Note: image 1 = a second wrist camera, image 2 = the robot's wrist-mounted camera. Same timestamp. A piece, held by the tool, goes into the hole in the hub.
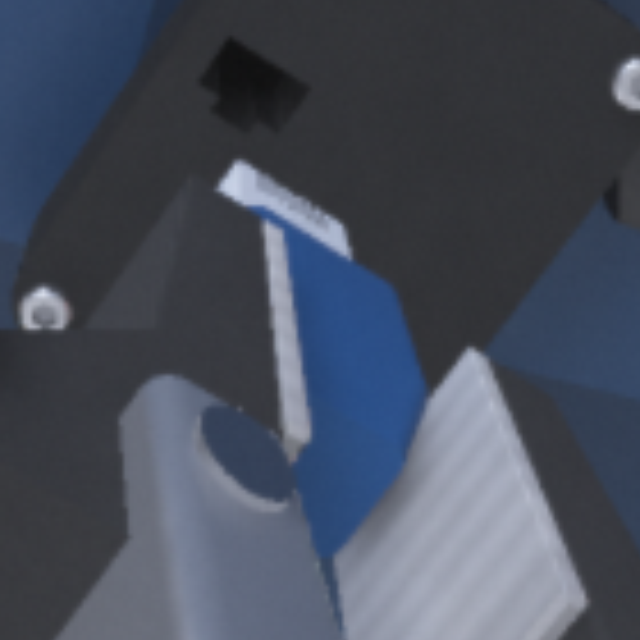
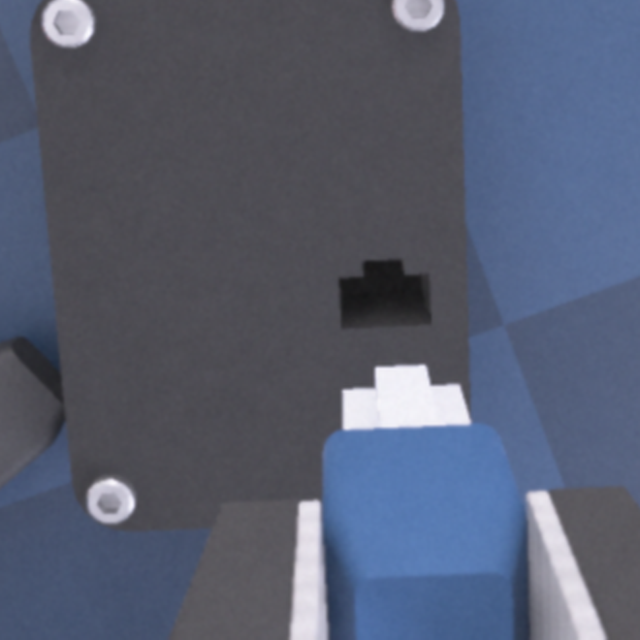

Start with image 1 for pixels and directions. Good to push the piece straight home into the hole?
Yes. It's lined up and straight, so push it straight in.
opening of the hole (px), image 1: [254, 85]
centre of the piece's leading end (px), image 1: [270, 219]
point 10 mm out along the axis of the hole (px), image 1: [257, 116]
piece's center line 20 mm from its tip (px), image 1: [285, 343]
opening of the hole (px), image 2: [385, 301]
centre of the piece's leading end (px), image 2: [402, 417]
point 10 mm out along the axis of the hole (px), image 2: [389, 327]
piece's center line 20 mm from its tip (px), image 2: [418, 526]
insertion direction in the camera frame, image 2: [0.00, -0.16, 0.99]
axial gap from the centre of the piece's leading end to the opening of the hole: 35.4 mm
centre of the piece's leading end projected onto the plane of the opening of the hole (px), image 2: [385, 301]
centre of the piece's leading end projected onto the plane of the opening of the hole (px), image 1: [254, 85]
